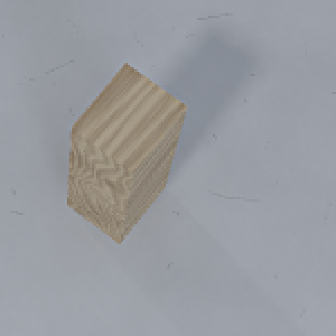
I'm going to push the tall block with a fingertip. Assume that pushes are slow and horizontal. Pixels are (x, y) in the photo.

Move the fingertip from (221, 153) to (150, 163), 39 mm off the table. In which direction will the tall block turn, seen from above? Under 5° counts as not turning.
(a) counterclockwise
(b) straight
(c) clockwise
b
